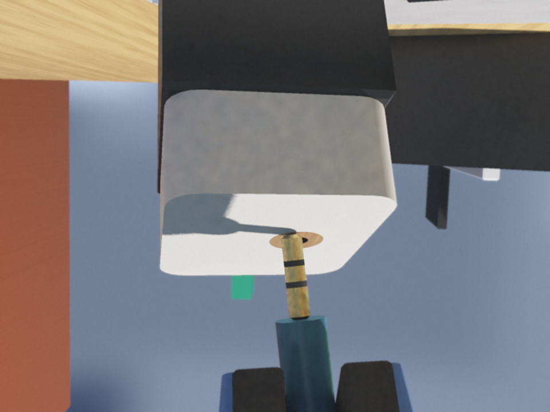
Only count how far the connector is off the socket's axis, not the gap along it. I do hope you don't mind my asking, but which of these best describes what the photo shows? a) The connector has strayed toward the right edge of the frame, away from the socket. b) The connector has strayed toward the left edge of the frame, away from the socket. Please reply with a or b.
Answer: b

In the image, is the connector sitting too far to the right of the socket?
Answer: No

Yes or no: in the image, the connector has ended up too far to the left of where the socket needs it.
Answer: Yes

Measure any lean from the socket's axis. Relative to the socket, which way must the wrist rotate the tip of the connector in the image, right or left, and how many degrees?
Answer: Right, 2 degrees

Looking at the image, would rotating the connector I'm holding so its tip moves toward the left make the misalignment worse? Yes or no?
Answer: Yes

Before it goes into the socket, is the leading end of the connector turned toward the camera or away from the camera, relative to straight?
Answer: toward

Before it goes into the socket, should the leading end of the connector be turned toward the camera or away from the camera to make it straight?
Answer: away

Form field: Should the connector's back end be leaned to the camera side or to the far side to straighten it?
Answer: The back end should be leaned 18° to the camera side.

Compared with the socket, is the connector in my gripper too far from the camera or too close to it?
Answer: It's too close to the camera.

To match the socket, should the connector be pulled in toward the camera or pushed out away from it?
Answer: Pushed out
